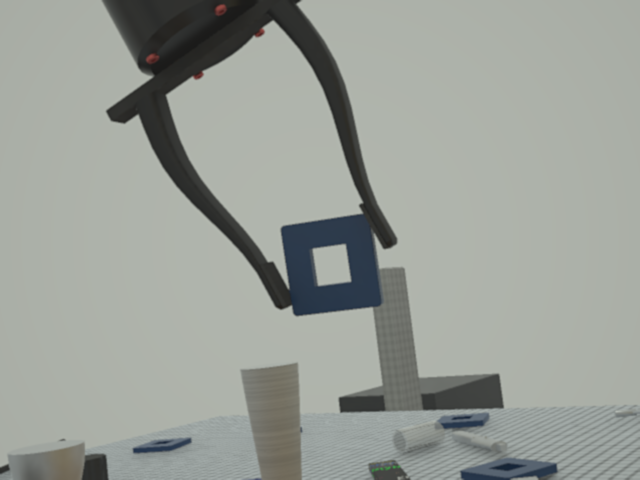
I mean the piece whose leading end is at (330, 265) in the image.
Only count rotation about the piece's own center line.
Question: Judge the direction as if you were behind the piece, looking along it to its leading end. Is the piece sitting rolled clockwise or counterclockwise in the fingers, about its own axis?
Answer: Counterclockwise
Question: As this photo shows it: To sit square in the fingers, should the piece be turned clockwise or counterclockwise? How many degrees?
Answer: 22° counterclockwise
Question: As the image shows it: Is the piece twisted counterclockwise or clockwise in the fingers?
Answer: Clockwise
